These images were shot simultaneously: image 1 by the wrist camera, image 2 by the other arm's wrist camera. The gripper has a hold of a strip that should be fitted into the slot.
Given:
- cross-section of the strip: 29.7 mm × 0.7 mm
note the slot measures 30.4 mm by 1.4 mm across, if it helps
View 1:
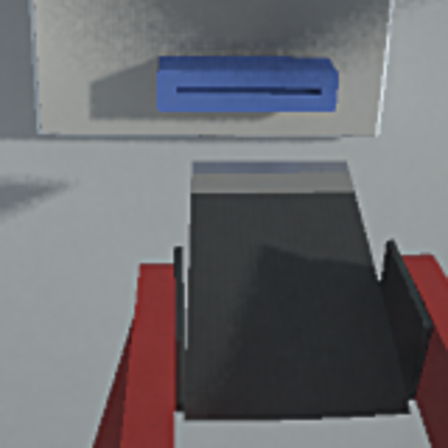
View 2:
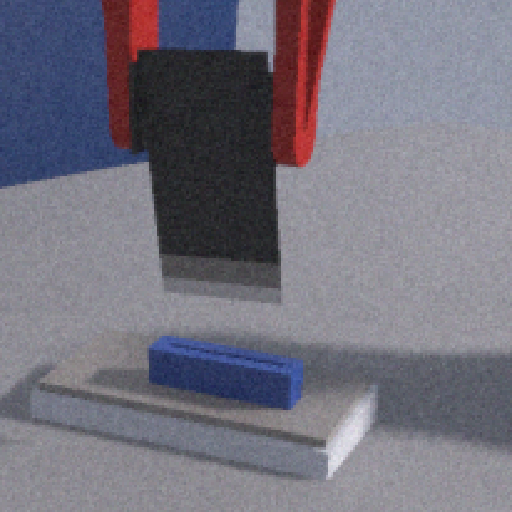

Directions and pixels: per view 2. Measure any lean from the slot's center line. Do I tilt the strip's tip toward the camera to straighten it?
Yes.

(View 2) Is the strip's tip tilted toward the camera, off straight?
No.

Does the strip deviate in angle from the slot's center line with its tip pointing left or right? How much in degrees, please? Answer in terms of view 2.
5 deg right

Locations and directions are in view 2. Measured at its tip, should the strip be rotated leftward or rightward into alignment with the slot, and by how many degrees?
Leftward, 5°

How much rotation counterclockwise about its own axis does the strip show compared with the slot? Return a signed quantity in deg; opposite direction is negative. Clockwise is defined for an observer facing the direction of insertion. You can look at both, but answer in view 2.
2

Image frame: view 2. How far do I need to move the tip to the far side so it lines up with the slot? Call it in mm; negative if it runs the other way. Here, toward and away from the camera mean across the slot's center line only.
7.8

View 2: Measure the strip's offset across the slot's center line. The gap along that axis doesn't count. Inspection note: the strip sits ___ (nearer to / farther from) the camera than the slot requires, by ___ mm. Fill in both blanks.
Nearer to, 7.8 mm

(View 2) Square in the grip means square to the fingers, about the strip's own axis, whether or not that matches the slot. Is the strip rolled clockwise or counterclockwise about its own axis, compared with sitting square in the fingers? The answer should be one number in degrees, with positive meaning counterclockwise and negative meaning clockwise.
1

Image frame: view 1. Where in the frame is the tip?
[269, 162]

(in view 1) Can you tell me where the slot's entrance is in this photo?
[248, 91]

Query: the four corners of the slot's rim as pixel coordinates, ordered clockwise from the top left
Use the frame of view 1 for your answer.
[175, 88], [320, 89], [319, 95], [175, 94]

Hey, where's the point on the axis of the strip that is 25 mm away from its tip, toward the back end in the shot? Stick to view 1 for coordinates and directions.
[280, 248]

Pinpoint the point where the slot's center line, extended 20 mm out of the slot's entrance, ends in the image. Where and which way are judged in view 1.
[259, 131]

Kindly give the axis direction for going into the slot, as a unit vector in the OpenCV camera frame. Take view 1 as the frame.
[0.01, -0.36, 0.93]

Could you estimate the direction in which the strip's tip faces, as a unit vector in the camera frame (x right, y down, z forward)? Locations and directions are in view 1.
[0.04, -0.47, 0.88]

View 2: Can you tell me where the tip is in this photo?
[222, 297]

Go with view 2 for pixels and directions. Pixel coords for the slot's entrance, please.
[224, 353]

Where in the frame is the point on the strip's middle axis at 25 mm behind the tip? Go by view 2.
[213, 198]

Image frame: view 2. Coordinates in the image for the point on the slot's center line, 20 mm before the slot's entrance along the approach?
[225, 277]

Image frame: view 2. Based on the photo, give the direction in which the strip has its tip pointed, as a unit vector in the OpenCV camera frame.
[0.04, 0.76, 0.65]

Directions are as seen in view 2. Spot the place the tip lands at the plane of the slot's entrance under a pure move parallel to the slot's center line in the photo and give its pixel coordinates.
[222, 367]

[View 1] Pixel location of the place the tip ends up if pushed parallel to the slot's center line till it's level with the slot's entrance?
[259, 123]
